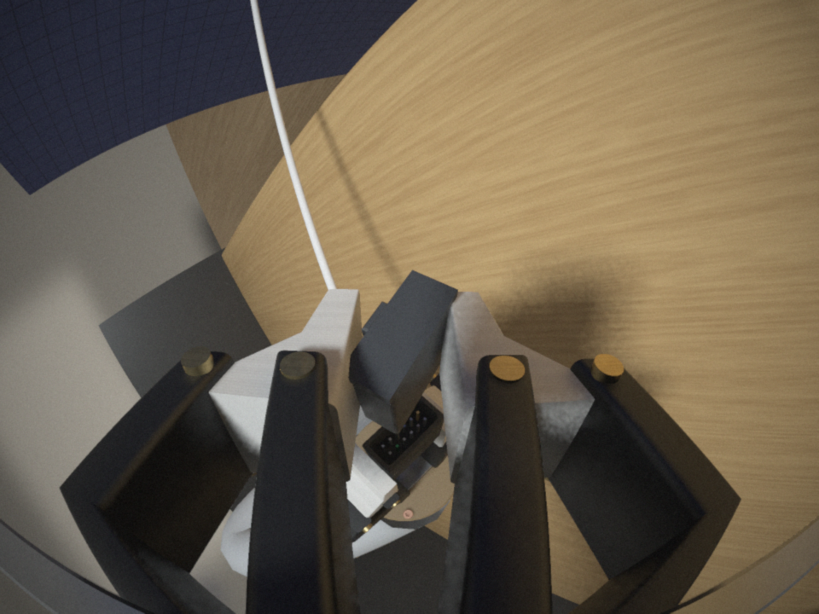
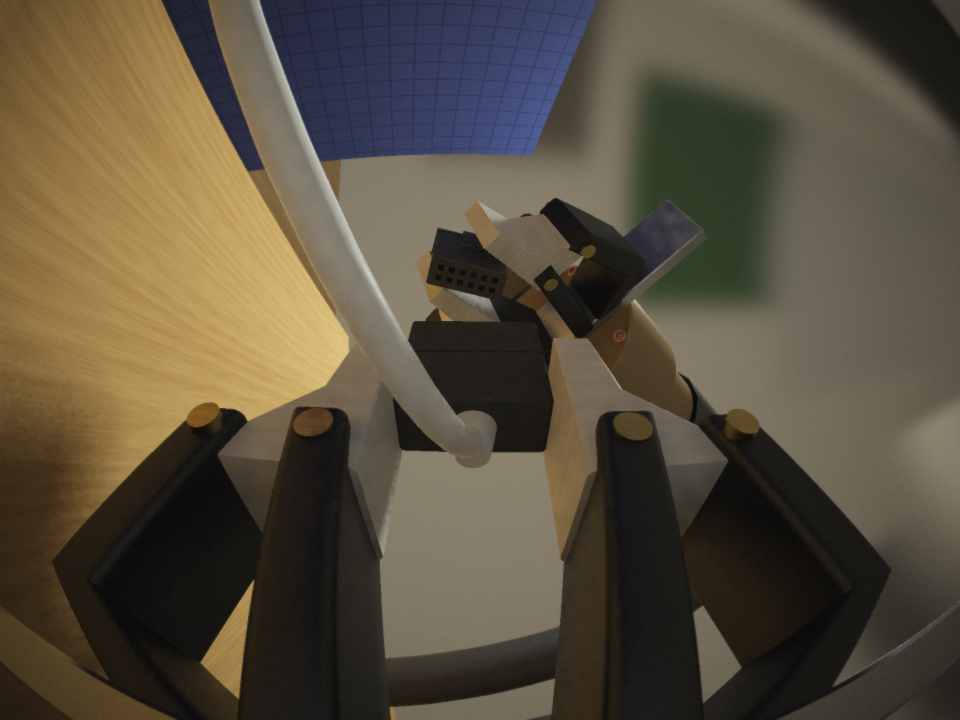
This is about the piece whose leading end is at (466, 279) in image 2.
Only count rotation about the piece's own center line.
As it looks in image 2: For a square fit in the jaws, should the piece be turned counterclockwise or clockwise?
clockwise

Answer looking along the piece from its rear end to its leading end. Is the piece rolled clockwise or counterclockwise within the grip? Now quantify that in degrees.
clockwise, 29°

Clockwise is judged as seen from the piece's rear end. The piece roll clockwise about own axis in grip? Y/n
yes

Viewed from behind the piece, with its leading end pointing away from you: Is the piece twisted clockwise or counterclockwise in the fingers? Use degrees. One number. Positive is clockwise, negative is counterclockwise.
29
